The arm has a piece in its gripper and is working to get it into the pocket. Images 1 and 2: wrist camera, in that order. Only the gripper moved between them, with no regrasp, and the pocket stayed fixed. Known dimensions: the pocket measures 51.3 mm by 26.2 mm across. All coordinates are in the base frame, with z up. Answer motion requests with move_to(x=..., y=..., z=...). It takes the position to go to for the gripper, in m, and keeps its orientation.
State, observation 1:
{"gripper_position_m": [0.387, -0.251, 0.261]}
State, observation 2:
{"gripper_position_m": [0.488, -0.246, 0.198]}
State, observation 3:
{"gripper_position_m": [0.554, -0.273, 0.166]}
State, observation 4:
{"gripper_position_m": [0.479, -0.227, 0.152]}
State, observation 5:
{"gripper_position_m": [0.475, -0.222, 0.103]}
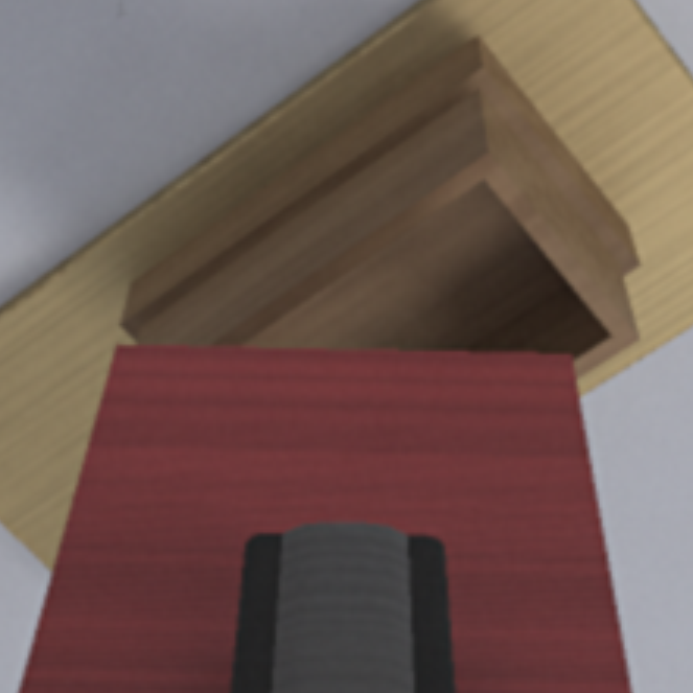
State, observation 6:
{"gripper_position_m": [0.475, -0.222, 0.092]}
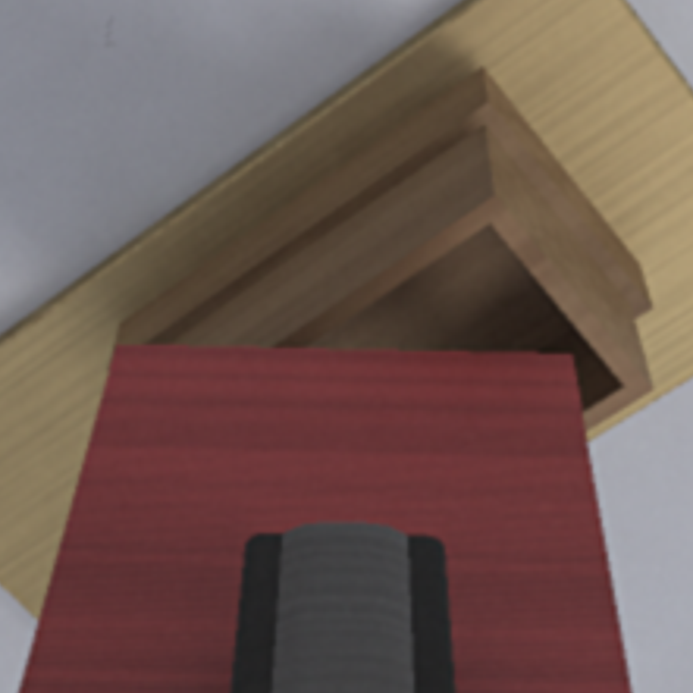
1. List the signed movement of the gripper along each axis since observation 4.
[-0.004, 0.005, -0.060]
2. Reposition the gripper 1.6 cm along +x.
move_to(x=0.491, y=-0.222, z=0.092)
